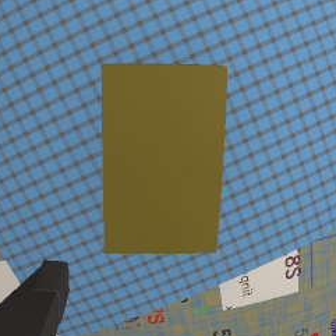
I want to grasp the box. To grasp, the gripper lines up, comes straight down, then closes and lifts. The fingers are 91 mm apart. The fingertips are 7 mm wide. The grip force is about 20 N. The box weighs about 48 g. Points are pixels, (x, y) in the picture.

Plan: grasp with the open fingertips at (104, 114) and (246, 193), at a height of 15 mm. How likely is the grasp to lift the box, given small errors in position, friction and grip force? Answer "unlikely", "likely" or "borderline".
unlikely
